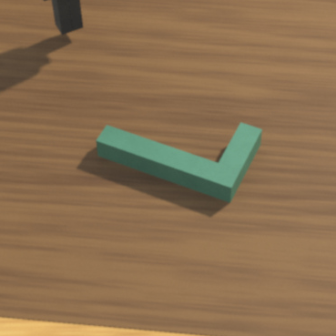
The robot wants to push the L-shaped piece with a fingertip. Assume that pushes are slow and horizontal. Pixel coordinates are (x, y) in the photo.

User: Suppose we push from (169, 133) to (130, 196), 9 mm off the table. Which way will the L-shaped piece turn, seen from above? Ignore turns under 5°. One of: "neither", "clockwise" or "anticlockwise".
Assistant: anticlockwise
